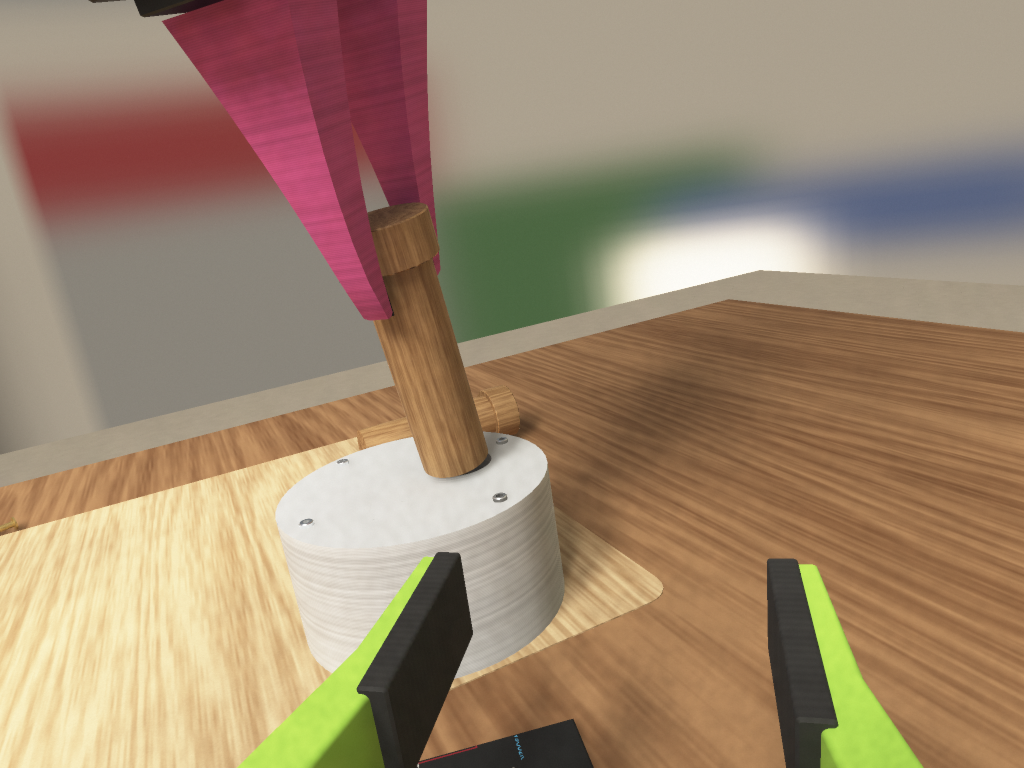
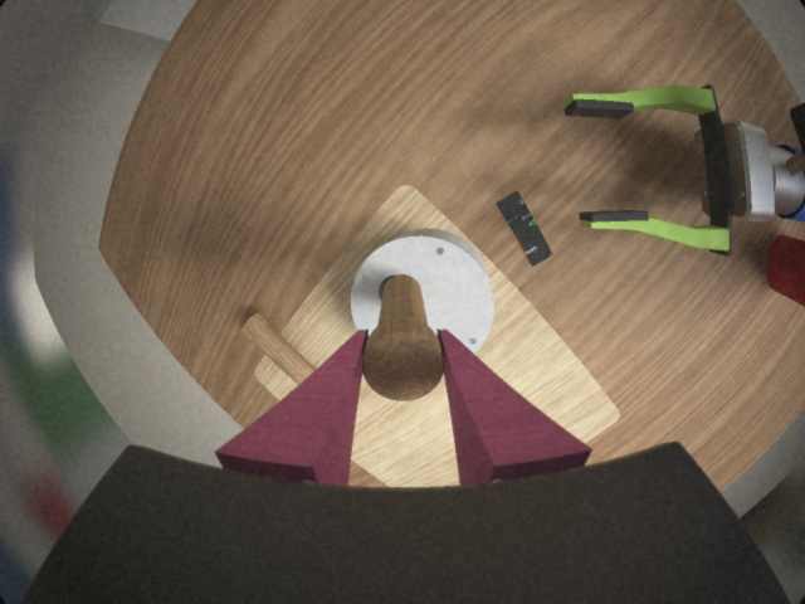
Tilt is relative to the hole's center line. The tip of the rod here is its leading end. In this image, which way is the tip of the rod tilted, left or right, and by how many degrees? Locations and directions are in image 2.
Left, 12 degrees
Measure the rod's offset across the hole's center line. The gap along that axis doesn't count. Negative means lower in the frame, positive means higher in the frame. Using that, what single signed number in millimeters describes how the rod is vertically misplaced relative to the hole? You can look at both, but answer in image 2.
+2.1 mm
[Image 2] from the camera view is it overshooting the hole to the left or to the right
to the right
